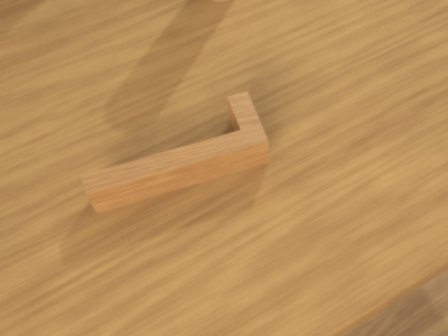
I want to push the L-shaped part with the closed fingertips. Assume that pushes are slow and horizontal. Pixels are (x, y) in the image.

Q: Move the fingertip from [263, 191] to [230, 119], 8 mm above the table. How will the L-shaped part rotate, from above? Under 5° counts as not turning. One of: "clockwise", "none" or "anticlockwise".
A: anticlockwise
